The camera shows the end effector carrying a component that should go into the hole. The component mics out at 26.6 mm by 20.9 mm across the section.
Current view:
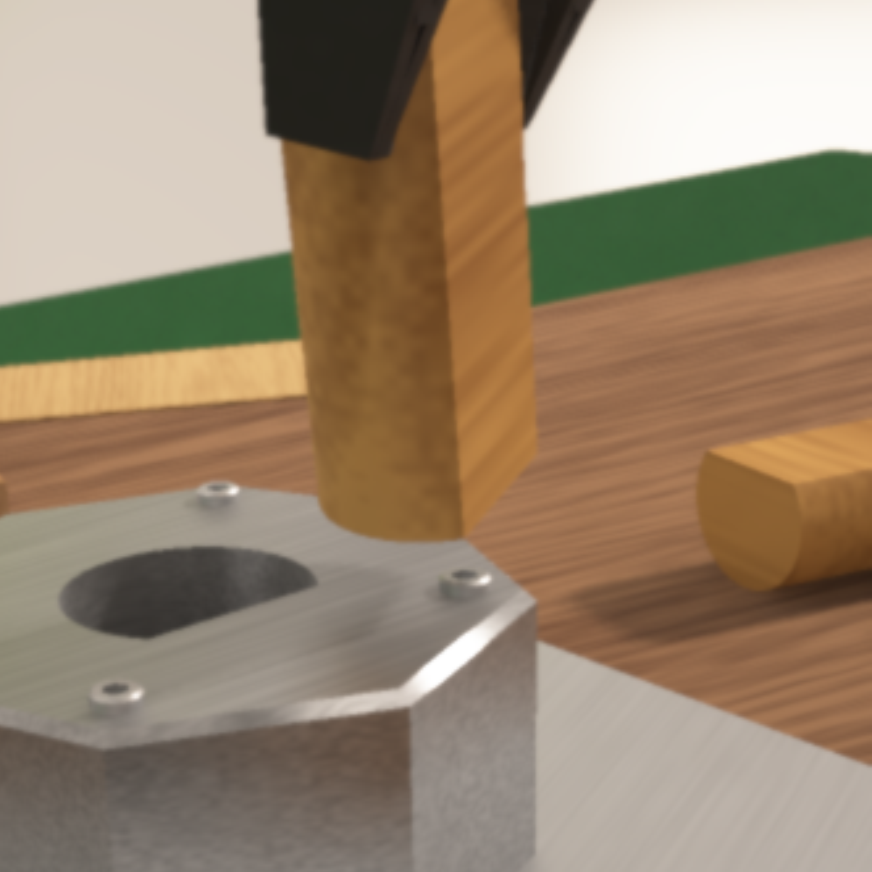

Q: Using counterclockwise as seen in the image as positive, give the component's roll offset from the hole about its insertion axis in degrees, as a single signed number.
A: 25
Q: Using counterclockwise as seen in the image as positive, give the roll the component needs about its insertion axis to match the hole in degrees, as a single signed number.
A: -25
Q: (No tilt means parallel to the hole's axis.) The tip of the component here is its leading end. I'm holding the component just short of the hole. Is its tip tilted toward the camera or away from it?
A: Away from the camera.
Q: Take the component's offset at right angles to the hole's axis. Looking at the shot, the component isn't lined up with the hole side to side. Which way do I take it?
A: Left
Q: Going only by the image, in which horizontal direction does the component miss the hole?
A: Rightward
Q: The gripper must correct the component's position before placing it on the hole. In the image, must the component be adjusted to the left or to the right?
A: To the left
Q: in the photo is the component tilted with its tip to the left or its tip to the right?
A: right
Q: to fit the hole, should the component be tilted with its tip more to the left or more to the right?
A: left
